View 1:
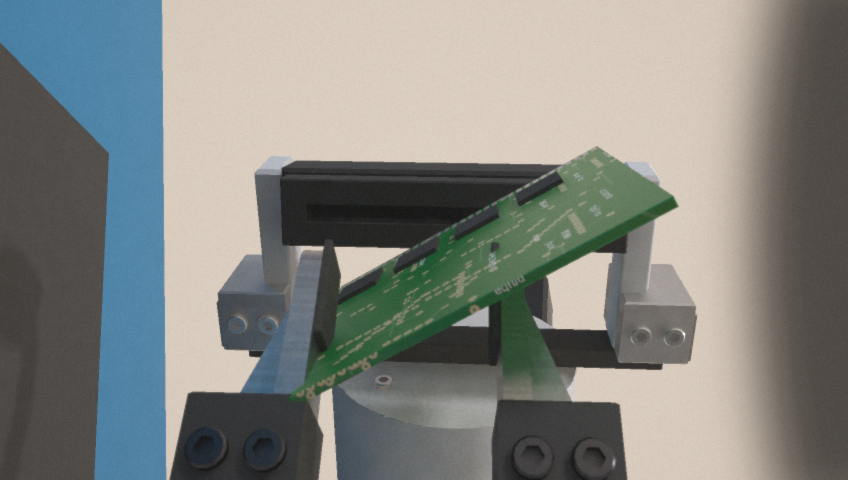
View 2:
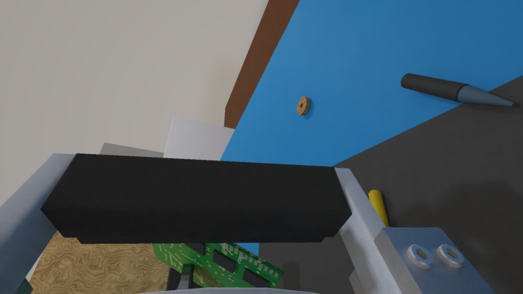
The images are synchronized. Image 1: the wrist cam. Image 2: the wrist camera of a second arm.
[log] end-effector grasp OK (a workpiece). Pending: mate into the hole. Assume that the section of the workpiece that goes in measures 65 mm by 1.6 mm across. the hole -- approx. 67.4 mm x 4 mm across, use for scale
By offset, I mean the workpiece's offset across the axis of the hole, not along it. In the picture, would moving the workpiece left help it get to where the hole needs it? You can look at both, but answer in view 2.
No
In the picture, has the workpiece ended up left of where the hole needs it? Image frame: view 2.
Yes
